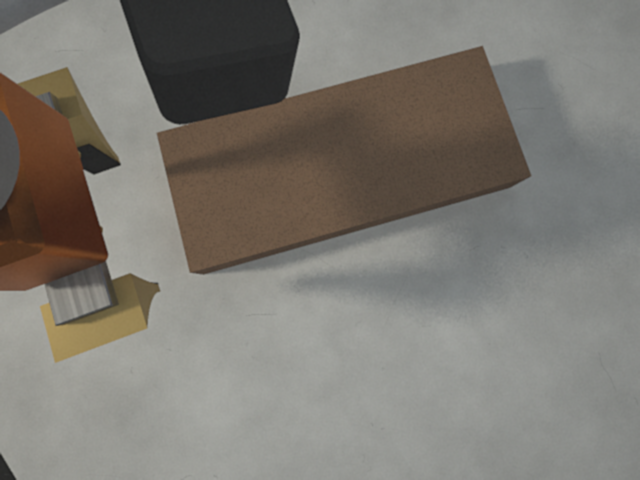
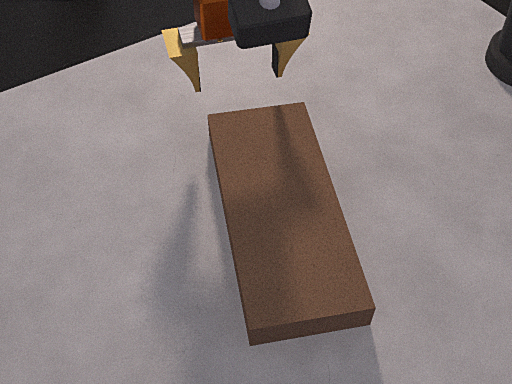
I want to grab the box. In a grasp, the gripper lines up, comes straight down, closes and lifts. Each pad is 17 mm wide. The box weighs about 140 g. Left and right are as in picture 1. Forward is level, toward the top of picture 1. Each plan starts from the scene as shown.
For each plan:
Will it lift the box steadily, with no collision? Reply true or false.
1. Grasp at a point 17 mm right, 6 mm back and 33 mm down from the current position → false
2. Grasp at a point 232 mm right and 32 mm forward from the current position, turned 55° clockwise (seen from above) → false
